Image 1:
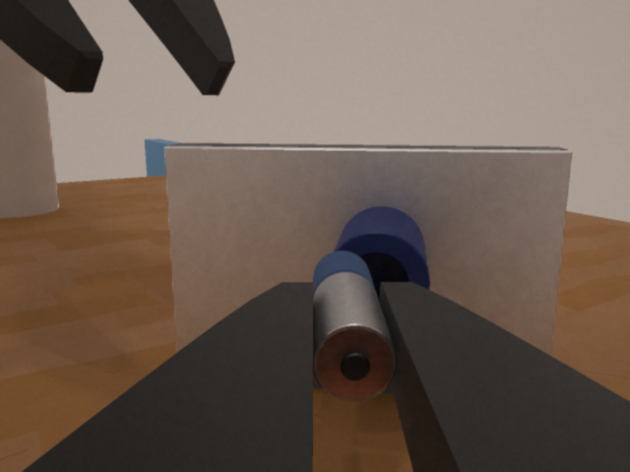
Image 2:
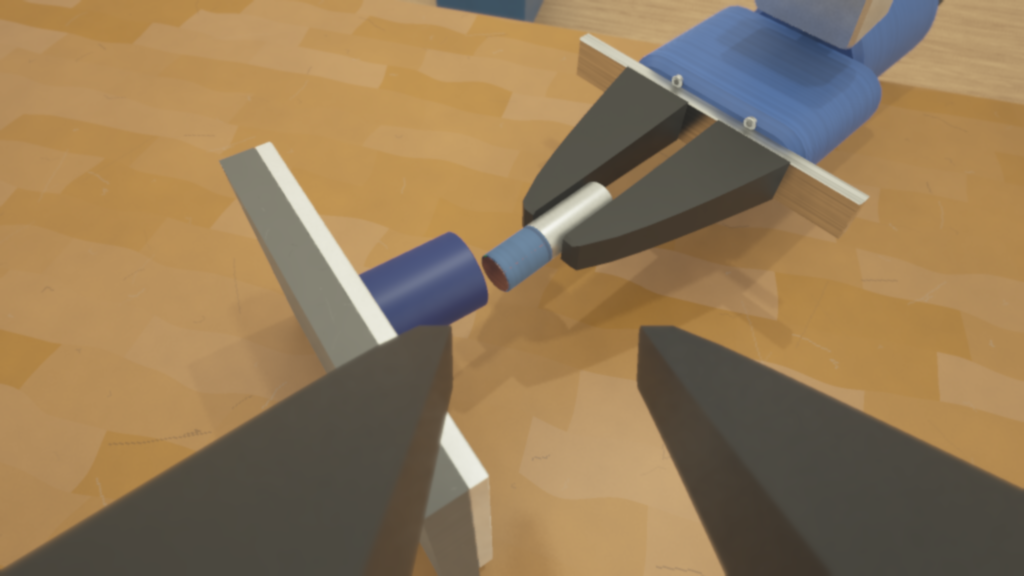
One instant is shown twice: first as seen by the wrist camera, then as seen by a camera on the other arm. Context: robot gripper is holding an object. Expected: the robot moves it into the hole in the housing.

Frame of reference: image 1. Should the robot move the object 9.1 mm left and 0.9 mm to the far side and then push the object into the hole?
No. That move goes the wrong way. Swing the object's rear end 8.0 degrees left and 2.1 degrees to the far side, pivoting on its leading end. Move the object 9.1 mm right and 0.9 mm to the far side. Then guide it straight in.
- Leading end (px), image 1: [341, 277]
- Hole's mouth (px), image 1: [376, 282]
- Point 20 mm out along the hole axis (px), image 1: [373, 309]
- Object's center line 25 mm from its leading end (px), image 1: [346, 312]
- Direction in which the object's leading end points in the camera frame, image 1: [0.00, -0.23, 0.97]
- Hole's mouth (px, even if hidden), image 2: [466, 268]
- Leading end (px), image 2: [494, 274]
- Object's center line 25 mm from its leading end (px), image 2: [550, 235]
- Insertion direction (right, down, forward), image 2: [-0.83, 0.44, -0.34]
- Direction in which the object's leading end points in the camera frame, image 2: [-0.74, 0.54, -0.40]
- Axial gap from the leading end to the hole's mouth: 5.3 mm
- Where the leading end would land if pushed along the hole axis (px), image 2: [480, 281]
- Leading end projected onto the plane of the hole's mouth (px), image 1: [343, 271]
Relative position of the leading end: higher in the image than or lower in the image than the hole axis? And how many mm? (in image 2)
5.8 mm lower
